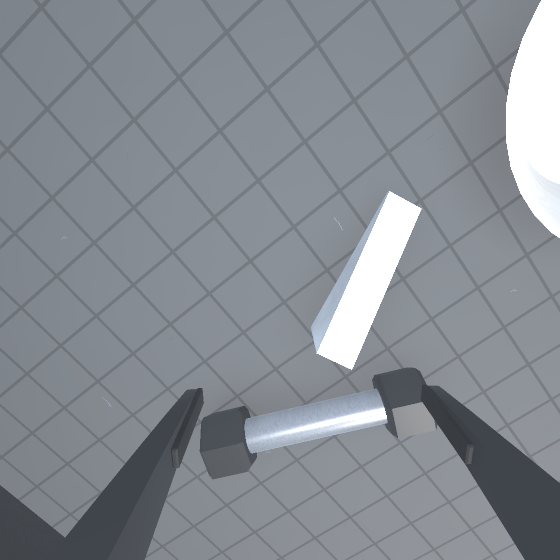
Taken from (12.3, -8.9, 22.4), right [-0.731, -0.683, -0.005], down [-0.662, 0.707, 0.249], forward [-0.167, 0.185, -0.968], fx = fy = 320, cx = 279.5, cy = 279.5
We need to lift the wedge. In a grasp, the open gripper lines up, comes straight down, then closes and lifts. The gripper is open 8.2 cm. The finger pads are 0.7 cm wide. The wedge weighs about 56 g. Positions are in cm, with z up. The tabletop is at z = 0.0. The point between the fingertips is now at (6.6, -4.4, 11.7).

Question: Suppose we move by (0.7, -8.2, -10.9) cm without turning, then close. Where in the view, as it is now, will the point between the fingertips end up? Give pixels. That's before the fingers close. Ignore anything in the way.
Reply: (376, 209)

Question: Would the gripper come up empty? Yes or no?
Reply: Yes

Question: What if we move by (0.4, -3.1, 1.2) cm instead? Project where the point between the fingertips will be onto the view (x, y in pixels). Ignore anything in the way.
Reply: (373, 347)

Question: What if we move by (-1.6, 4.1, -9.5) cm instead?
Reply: (274, 363)

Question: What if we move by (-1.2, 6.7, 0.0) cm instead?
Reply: (220, 511)

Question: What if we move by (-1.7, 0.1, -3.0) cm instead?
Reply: (331, 378)

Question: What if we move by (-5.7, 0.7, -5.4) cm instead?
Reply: (366, 405)

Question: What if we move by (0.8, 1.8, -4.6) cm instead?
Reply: (268, 353)

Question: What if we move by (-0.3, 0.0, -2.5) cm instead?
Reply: (311, 365)

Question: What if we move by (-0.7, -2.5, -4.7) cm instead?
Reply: (347, 316)
